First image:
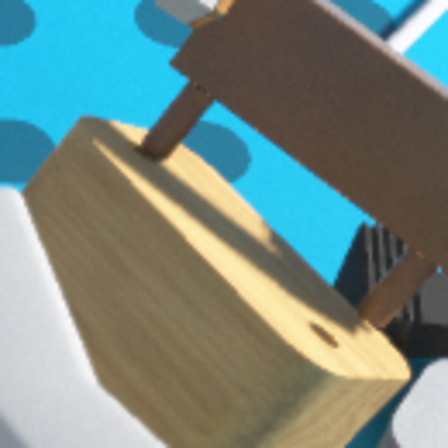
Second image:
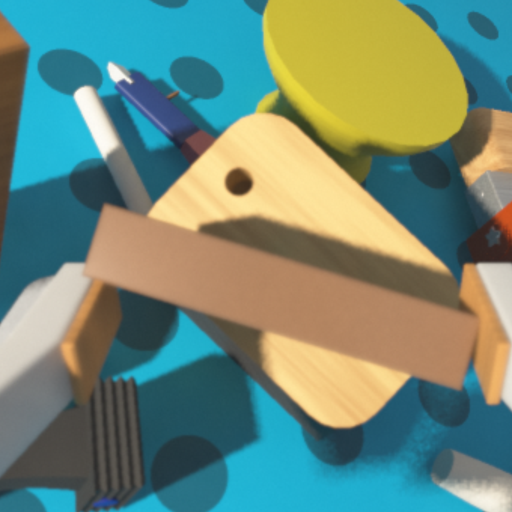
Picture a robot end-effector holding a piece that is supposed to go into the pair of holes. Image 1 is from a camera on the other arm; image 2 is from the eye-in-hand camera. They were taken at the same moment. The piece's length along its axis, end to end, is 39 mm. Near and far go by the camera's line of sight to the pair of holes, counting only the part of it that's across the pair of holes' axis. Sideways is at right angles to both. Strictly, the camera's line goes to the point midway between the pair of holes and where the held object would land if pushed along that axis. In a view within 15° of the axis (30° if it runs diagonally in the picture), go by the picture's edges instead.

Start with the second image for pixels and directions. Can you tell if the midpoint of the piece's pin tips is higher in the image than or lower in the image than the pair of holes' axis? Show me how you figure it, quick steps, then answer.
Leading end at x=285, y=298, pair of holes at x=317, y=256
Gap along the axis ≈ 1.1 mm
Pushed straight in, it lands at x=285, y=298
Its miss has a component of 42.1 px toward the bottom of the picture
Scale that way ≈ 4.56 px/mm
Offset = 42.1 / 4.56 = 9.2 mm
Answer: lower
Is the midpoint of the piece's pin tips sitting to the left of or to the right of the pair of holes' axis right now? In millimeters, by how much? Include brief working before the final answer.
Leading end at x=285, y=298, pair of holes at x=317, y=256
Gap along the axis ≈ 1.1 mm
Pushed straight in, it lands at x=285, y=298
Its miss has a component of 32.3 px to the left
Scale that way ≈ 4.57 px/mm
Offset = 32.3 / 4.57 = 7.1 mm
Answer: left, 7.1 mm
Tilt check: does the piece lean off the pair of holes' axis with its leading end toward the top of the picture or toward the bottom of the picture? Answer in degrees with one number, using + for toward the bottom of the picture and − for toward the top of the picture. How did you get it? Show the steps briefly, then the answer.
Leading end at x=285, y=298
30 mm back along its center line: x=283, y=297
If it were straight, that would be at x=281, y=295
The difference has a component of 1.3 px toward the bottom of the picture
At about 5.83 px/mm, that's 1.3 / 5.83 = 0.2 mm
Its rear end leans asin(0.2 / 30) = 0° that way
Answer: 0
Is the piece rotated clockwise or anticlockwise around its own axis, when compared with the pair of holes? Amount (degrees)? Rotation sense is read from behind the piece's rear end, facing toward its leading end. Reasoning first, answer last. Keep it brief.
Across its leading end, its midline runs from x=281, y=310 to x=288, y=285
Matched to the pair of holes, that would run from x=275, y=307 to x=294, y=288
So it's rolled about 27° anticlockwise
Answer: anticlockwise, 27°
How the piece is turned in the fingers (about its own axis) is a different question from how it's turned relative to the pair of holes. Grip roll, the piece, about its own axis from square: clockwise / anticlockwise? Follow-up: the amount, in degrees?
clockwise, 17°
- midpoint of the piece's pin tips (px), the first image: x=258, y=234
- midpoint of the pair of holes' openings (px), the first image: x=228, y=238
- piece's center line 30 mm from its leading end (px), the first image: x=370, y=104
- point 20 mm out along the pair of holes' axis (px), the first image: x=304, y=151
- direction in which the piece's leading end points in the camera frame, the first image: [-0.53, 0.76, 0.38]
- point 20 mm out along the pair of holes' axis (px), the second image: x=320, y=247
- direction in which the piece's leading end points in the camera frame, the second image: [-0.01, 0.05, 1.00]
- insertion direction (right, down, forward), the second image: [0.00, 0.05, 1.00]
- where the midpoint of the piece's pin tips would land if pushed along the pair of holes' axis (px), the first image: x=254, y=239
